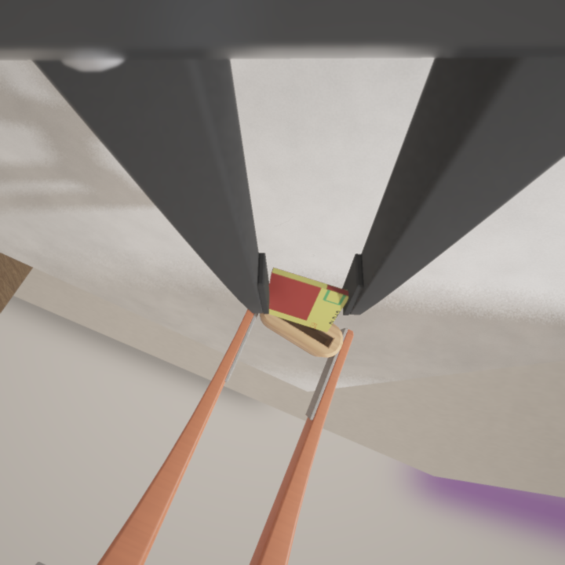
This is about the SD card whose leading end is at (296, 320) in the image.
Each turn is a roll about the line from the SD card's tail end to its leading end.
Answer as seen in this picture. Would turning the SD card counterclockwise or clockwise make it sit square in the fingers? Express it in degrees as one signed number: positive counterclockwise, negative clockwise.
15.3
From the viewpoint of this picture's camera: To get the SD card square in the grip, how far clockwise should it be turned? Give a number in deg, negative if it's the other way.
-15.3
